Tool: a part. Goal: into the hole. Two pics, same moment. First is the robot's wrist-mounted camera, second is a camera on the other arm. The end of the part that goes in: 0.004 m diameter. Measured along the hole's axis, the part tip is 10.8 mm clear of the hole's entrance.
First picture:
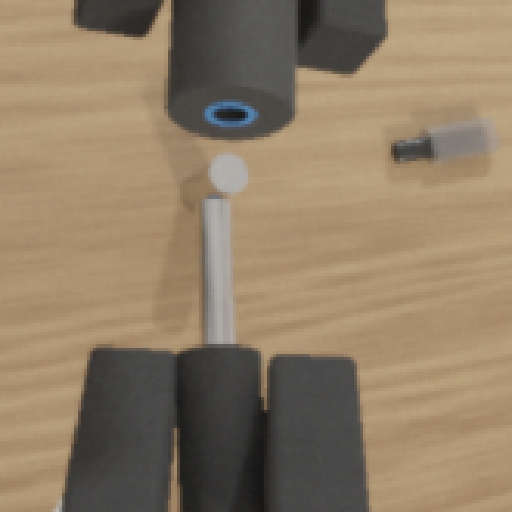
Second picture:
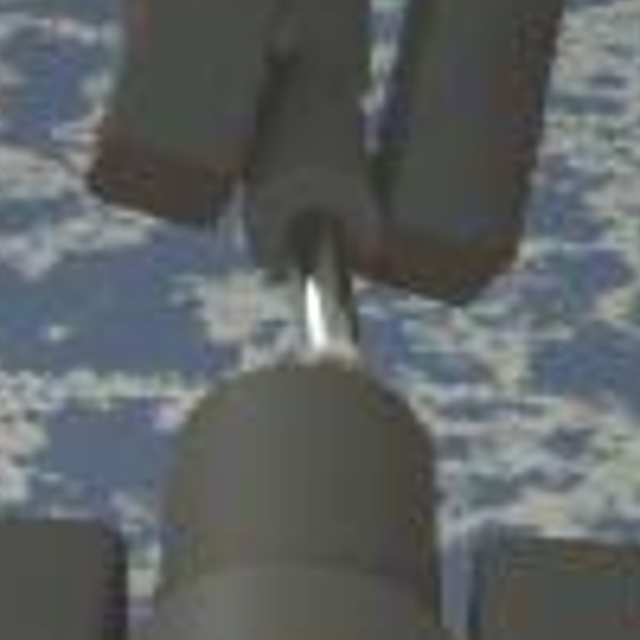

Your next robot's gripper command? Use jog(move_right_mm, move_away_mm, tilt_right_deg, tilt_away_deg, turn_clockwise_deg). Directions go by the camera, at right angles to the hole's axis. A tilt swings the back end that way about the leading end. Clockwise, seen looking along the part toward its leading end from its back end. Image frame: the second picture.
jog(-1.6, -0.6, 5, -1, 0)
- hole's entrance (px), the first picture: (230, 114)
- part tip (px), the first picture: (213, 199)
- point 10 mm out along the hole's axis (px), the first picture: (227, 192)
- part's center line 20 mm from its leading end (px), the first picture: (218, 371)
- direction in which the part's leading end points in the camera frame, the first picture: [-0.01, -0.96, 0.28]
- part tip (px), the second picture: (332, 372)
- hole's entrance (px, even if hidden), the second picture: (303, 469)
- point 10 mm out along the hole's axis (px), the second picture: (306, 371)
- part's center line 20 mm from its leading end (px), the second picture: (311, 214)
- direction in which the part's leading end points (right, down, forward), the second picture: [-0.02, 0.54, -0.84]
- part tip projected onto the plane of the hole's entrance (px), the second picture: (330, 477)
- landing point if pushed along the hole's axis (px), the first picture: (216, 114)
